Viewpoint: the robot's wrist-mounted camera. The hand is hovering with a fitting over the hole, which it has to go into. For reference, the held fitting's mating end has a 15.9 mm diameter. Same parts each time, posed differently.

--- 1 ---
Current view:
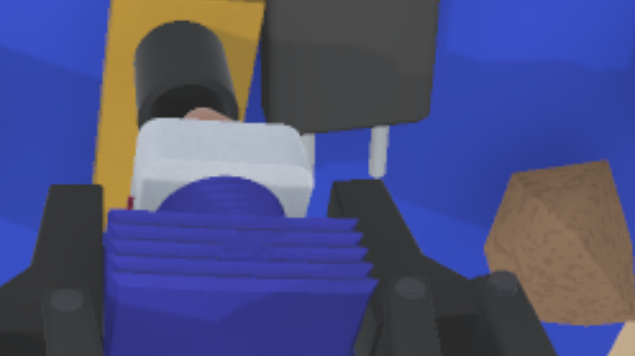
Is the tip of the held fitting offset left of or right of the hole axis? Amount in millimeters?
2.5 mm right

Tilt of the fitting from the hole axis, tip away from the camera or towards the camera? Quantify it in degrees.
1.1° towards
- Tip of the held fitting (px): (201, 121)

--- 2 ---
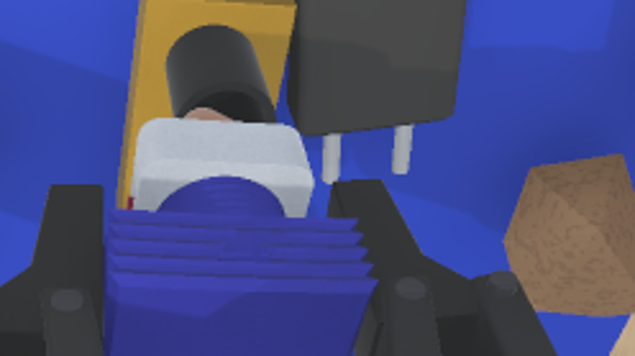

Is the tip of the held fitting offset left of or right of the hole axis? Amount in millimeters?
4.7 mm left

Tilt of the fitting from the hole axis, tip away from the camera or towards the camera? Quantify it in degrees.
0.4° away

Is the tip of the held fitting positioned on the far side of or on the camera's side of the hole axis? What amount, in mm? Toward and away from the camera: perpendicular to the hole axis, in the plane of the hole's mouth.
2.4 mm to the camera's side
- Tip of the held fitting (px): (201, 121)

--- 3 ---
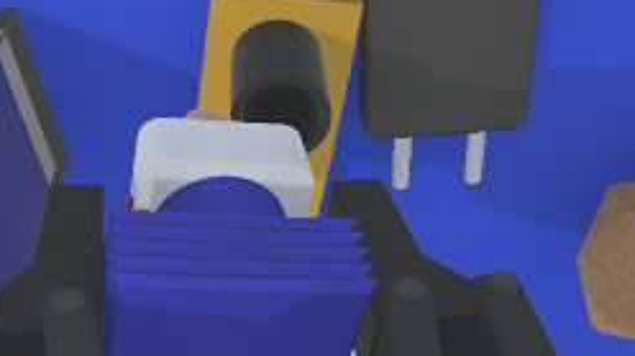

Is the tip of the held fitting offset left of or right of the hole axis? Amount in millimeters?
16.0 mm left

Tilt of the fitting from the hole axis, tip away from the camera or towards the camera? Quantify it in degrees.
1.0° towards
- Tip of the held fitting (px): (201, 121)

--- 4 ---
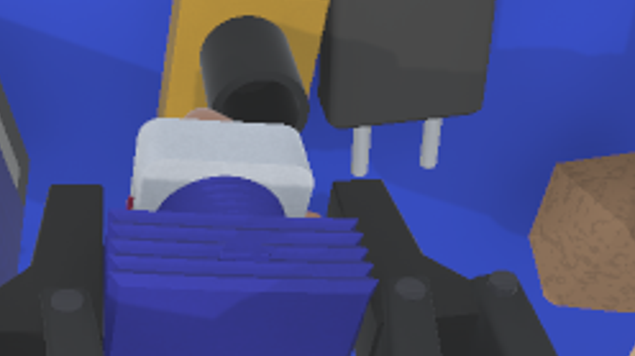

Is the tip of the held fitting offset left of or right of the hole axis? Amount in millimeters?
11.9 mm left

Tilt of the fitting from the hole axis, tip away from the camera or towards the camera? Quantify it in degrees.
0.0°

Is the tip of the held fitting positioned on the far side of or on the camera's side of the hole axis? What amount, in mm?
3.2 mm to the camera's side
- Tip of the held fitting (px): (201, 121)
